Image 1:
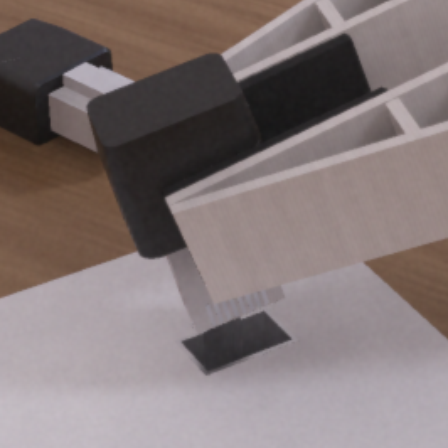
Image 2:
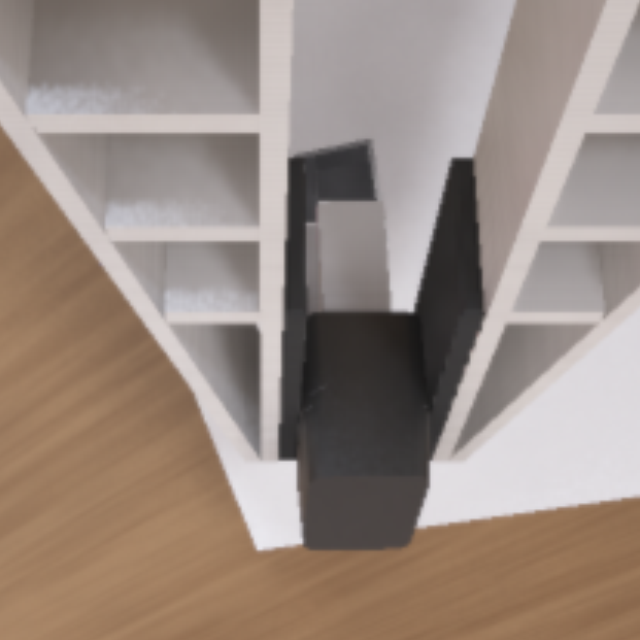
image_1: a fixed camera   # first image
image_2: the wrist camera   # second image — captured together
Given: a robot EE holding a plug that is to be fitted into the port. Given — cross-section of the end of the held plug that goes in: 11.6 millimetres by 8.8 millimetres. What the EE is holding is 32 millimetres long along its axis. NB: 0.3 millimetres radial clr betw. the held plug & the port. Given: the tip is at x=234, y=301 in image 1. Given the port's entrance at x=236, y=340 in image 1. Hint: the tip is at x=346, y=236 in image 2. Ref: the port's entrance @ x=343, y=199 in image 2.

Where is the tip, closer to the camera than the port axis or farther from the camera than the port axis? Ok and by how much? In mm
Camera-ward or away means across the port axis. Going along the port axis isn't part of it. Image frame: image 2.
0.2 mm farther
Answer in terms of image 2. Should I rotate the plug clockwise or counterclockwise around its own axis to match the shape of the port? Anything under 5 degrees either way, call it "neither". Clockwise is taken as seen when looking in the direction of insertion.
counterclockwise
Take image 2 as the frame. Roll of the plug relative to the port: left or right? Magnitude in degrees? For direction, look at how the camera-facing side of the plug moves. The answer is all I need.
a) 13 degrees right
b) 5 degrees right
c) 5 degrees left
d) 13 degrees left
a
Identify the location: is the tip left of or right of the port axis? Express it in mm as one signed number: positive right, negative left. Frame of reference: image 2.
0.1
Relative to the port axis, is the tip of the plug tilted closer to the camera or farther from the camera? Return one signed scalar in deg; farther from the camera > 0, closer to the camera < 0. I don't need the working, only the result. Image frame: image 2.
-14
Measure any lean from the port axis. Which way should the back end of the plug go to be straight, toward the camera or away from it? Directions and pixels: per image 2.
Toward the camera, by 14°.
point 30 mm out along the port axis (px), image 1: x=230, y=138
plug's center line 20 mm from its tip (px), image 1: x=191, y=179
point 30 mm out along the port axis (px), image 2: x=357, y=399
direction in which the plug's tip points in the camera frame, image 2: [-0.02, -0.93, 0.36]
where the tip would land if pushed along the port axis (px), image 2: x=343, y=200
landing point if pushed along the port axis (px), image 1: x=235, y=341
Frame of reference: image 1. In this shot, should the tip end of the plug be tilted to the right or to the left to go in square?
It should be tilted to the left.
